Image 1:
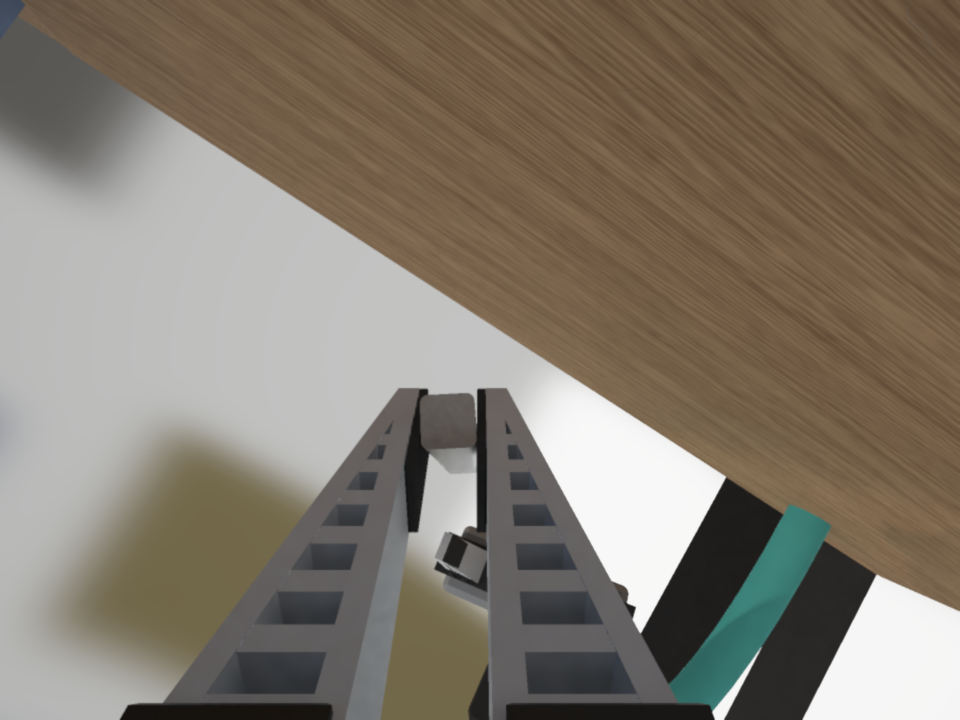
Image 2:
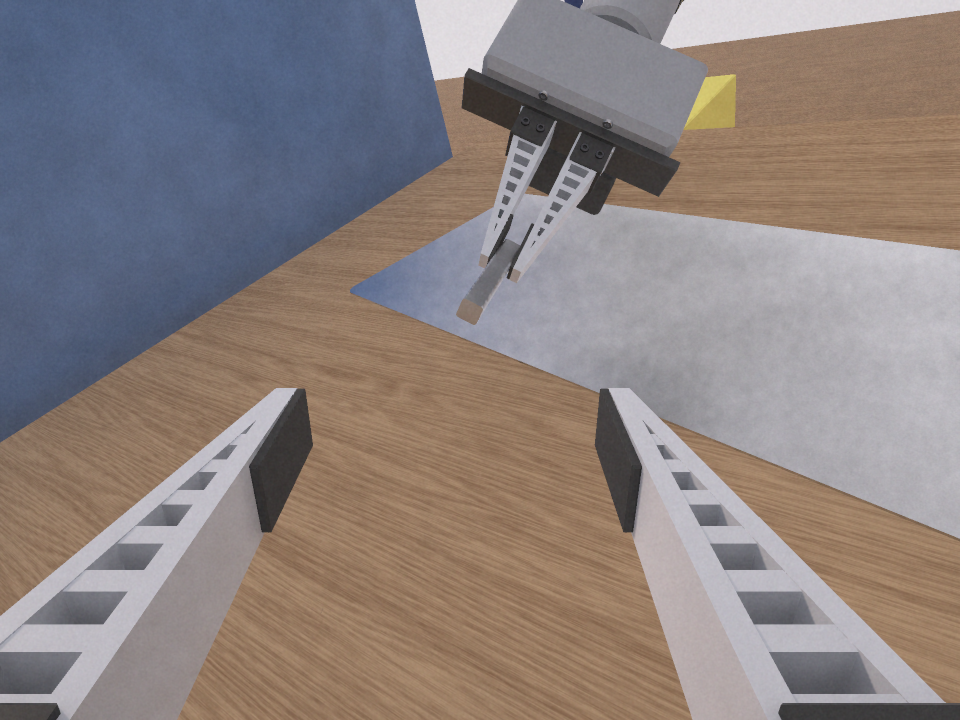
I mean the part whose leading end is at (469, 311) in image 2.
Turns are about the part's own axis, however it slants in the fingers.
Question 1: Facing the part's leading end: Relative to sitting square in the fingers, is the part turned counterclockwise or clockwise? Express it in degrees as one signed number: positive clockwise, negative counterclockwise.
2.9
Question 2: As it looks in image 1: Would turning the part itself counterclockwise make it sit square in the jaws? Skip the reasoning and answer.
No
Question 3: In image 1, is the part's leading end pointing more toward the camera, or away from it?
Away
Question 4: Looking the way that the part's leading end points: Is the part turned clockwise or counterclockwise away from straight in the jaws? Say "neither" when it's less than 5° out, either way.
neither
